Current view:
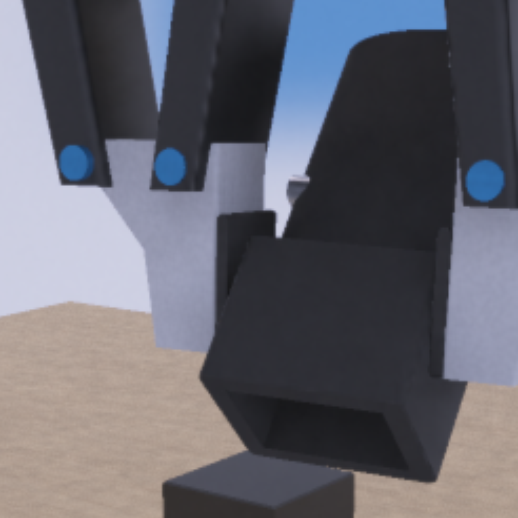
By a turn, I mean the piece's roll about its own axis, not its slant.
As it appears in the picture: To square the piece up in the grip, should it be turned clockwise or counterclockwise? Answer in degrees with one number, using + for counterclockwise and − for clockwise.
+2

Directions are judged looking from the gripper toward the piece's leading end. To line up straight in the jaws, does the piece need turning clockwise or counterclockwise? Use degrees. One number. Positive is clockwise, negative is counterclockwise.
+2
